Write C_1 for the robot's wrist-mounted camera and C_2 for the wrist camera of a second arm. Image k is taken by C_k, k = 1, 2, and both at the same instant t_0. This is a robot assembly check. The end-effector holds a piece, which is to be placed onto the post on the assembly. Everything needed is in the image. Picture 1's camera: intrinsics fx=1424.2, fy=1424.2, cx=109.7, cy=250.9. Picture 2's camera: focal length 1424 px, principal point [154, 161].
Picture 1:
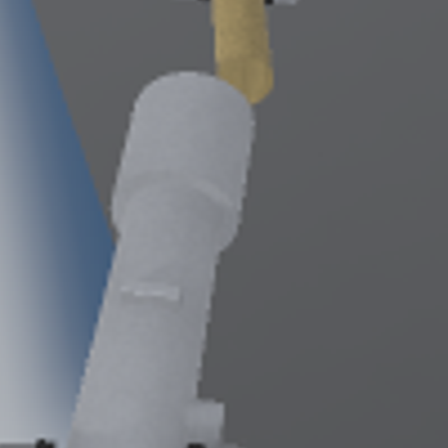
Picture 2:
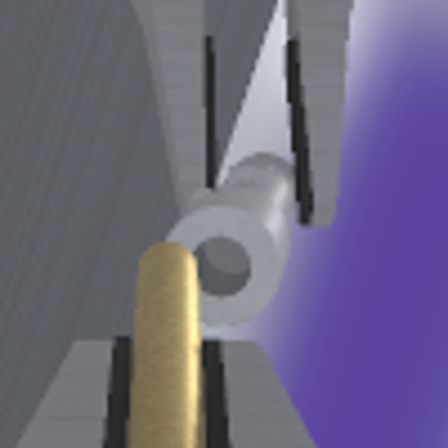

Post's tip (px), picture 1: [245, 81]
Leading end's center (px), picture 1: [194, 116]
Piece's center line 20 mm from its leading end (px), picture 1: [167, 251]
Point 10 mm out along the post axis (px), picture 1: [250, 132]
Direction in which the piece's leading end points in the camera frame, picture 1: [0.17, -0.73, 0.66]
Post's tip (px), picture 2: [167, 269]
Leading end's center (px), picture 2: [220, 266]
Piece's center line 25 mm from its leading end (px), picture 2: [242, 227]
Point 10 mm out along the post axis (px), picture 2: [168, 237]
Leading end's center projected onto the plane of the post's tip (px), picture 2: [222, 284]
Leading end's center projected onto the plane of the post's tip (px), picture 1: [193, 91]
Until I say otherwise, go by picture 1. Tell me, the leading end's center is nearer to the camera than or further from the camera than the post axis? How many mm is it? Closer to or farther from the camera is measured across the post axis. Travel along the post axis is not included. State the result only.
0.8 mm further
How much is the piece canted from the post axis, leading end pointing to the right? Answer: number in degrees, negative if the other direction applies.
+9.4
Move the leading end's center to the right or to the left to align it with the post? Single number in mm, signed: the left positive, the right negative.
-5.8
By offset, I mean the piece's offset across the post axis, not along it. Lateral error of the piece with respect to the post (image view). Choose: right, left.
Left
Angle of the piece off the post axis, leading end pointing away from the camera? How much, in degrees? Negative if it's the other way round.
-8.0
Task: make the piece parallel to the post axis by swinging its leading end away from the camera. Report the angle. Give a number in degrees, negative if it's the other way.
+8.0
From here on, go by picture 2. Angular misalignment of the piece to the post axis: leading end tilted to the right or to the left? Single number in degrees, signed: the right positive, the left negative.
-7.7
